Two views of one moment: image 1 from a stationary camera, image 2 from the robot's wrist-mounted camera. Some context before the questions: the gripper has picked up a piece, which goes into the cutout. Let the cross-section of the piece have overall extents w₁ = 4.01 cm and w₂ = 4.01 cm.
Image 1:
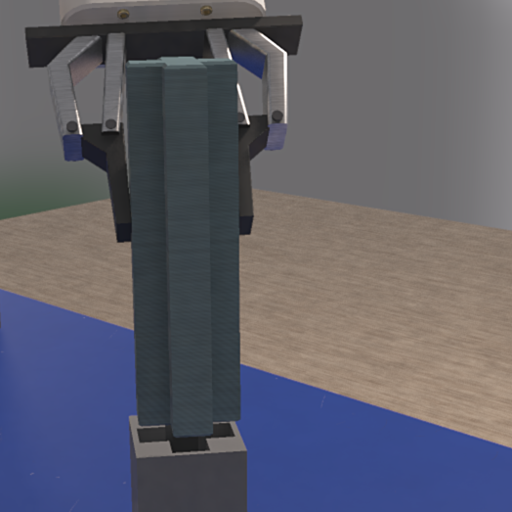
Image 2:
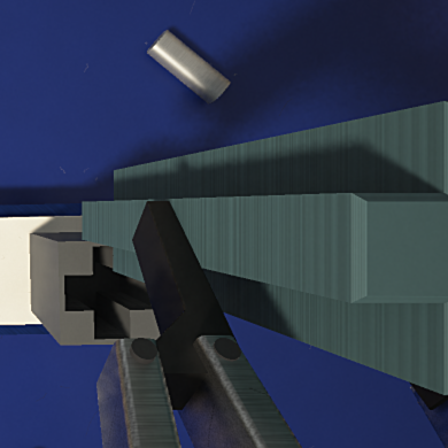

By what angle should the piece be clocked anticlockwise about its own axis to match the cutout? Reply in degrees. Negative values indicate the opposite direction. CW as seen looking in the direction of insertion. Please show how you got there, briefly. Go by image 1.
Across its tip, its midline runs from [140, 420] to [235, 415]
Matched to the cutout, that would run from [140, 420] to [235, 414]
So it's rolled about 1° clockwise
Answer: 1

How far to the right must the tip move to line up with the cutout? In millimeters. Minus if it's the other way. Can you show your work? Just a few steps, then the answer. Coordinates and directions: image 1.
Tip at [188, 417], cutout at [185, 432]
Gap along the axis ≈ 19.8 mm
Pushed straight in, it lands at [189, 464]
Its miss has a component of 2.9 px to the right
Scale that way ≈ 2.41 px/mm
Offset = 2.9 / 2.41 = 1.2 mm
Answer: -1.2

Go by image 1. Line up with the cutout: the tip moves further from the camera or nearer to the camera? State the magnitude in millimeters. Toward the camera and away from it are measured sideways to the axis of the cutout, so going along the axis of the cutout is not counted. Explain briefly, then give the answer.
Image 1: tip at [188, 417], cutout at [185, 432]
Image 2: tip at [131, 220], cutout at [111, 292]
Let g be the gap along the axis, d the offset away from image 1's camera, and s the offset to the right in image 1
s ≈ 1.2 mm
In image 1 it looks 5.8 mm out along the axis: 0.92 g + 0.39 d = 5.8
In image 2 it looks -29.3 mm across the axis (down is positive): 0.93 d + 0.37 s = -29.3
Solving: g = 19.9 mm, d = -32.0 mm
Answer: Further, 32.0 mm

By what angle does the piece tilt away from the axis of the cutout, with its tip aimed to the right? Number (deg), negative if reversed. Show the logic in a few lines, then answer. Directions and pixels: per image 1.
Tip at [188, 417]
50 mm back along its center line: [185, 296]
If it were straight, that would be at [185, 296]
The difference has a component of 0.0 px to the right
At about 2.59 px/mm, that's 0.0 / 2.59 = 0.0 mm
Its rear end leans asin(0.0 / 50) = 0° that way
Answer: 0

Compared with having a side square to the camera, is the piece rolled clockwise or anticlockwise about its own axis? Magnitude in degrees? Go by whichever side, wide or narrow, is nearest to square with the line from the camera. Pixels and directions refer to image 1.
Anticlockwise, 5°

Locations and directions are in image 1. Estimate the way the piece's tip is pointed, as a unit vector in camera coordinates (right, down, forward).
[0.02, 0.97, 0.24]

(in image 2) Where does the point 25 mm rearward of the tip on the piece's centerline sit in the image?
[157, 222]

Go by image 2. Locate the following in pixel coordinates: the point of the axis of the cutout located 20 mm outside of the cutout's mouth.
[127, 300]

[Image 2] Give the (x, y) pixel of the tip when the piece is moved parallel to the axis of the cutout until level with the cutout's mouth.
[115, 219]
